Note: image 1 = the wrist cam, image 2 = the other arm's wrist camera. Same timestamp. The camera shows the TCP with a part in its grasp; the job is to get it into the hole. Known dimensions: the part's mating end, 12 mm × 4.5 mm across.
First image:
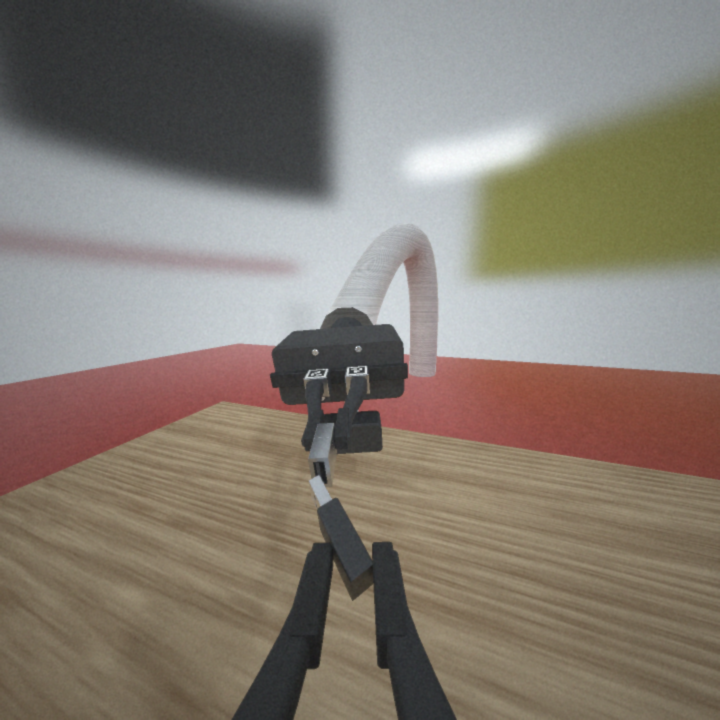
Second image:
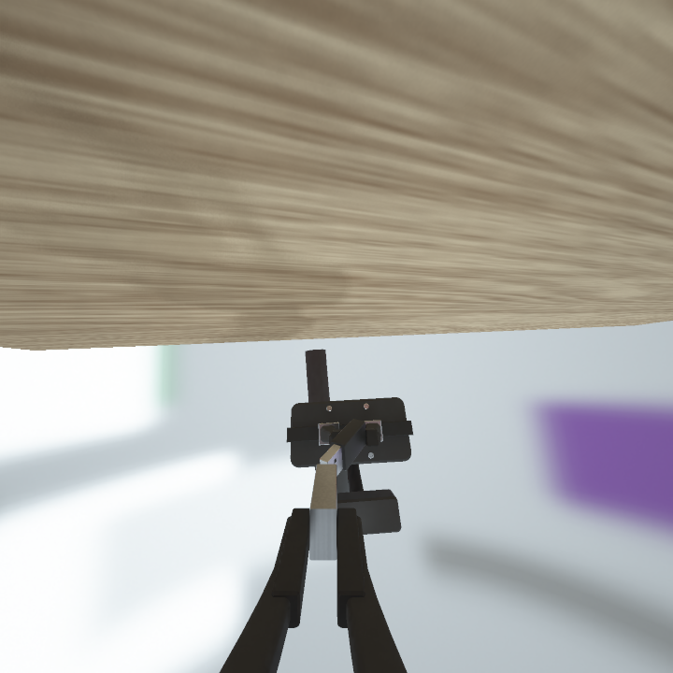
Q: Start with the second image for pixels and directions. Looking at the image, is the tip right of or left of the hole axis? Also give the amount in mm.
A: Left, 1.3 mm
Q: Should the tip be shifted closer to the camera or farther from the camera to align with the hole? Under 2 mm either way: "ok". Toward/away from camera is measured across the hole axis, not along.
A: ok
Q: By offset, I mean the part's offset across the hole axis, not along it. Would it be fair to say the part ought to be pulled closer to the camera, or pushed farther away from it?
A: pushed
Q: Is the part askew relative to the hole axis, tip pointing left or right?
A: Left
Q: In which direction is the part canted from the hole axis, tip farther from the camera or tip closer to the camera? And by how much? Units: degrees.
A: Farther, 14°
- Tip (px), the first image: (315, 486)
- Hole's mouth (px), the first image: (320, 473)
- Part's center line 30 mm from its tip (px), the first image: (353, 564)
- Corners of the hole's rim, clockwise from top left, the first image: (312, 462), (324, 461), (327, 483), (316, 484)
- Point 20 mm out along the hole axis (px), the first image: (311, 518)
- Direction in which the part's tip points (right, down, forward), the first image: [-0.53, -0.41, 0.74]
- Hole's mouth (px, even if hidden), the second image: (326, 483)
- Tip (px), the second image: (324, 472)
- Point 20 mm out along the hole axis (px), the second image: (328, 457)
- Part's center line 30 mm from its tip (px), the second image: (355, 436)
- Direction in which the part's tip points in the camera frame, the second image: [-0.52, 0.17, -0.84]
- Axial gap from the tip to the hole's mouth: 6.2 mm
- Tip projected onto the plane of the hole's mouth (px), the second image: (323, 481)
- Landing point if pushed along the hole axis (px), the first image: (317, 474)
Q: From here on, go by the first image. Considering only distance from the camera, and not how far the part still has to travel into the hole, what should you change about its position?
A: Move it closer to the camera
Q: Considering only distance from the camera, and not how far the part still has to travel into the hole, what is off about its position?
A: It is too far from the camera
